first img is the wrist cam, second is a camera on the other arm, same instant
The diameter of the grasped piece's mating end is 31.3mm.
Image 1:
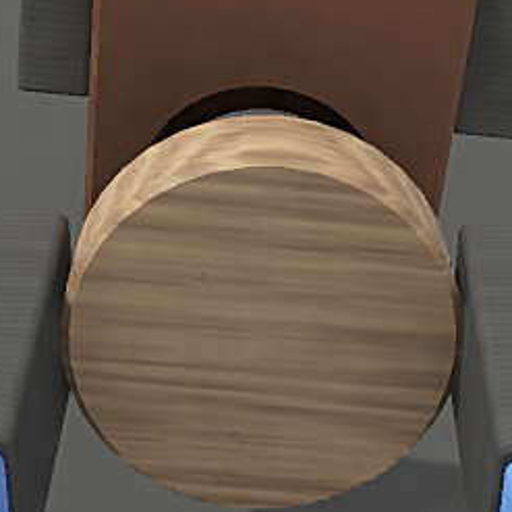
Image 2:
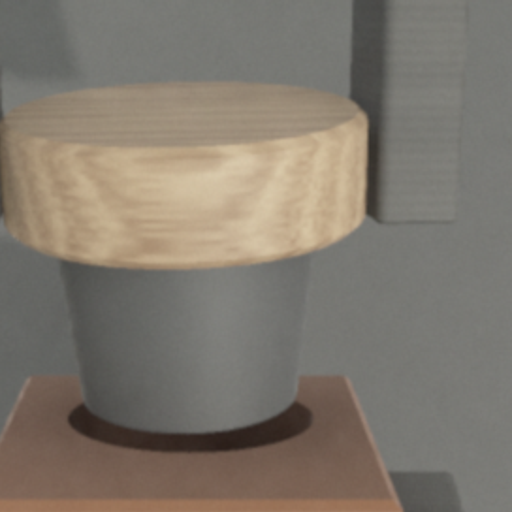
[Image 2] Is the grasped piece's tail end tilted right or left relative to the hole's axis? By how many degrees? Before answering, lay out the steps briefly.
Leading end at x=189, y=390
30 mm back along its center line: x=183, y=158
If it were straight, that would be at x=189, y=153
The difference has a component of 6.0 px left
At about 8.27 px/mm, that's 6.0 / 8.27 = 0.7 mm
Its tail end leans asin(0.7 / 30) = 1° that way, so its leading end points right
Final answer: 1° left
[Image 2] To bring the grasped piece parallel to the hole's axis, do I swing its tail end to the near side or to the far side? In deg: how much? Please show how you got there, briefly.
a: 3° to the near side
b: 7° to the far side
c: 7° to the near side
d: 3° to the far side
If it were straight, the grasped piece would be seen about 75° from end-on
It's seen about 68° from end-on
Its tail end leans 75 - 68 = 7° to the near side, so its leading end points to the far side
Final answer: b
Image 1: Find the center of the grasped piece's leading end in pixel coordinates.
x=259, y=209
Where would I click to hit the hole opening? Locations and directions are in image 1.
x=259, y=195
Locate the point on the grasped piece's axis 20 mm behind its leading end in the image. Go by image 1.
x=261, y=280
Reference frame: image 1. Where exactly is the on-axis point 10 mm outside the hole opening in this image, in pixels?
x=257, y=235
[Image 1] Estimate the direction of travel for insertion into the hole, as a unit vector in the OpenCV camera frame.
[-0.01, -0.51, 0.86]
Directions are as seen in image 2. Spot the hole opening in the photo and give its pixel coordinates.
x=190, y=416
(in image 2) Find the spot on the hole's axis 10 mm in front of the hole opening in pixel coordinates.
x=190, y=340
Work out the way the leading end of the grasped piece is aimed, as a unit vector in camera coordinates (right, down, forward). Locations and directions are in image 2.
[0.02, 0.91, 0.40]
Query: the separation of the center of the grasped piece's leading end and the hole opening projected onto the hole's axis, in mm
3.3
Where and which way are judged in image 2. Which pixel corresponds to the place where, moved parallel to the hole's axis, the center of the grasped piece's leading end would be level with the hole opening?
x=189, y=415
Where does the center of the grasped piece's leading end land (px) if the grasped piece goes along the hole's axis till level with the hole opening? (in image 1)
x=260, y=196
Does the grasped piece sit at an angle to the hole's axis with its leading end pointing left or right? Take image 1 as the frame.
Left
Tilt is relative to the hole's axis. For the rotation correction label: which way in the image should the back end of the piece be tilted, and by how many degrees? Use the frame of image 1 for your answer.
Left, 2°
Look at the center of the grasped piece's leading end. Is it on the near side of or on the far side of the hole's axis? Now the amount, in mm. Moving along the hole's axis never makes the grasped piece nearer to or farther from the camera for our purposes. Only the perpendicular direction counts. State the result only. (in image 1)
0.1 mm to the far side
